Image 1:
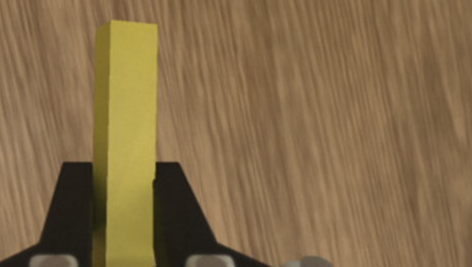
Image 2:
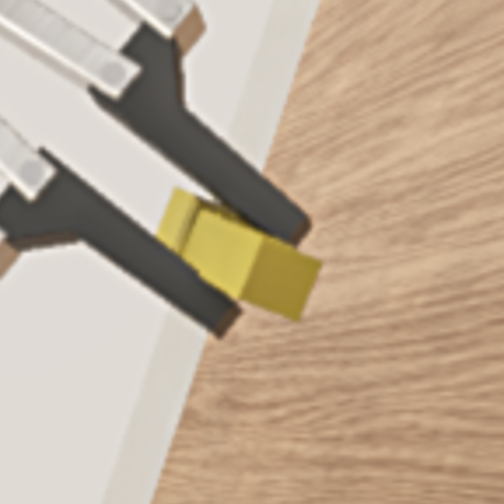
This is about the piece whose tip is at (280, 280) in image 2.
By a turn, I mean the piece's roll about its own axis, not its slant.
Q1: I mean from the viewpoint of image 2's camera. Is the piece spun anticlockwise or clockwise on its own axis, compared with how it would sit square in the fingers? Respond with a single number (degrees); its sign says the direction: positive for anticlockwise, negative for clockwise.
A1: 18

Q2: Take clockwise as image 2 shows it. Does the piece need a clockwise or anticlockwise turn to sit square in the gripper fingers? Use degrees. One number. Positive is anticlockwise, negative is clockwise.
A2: -18

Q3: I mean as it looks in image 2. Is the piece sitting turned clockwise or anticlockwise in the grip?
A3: anticlockwise

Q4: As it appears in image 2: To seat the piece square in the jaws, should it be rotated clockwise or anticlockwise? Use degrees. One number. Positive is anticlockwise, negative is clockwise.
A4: -18
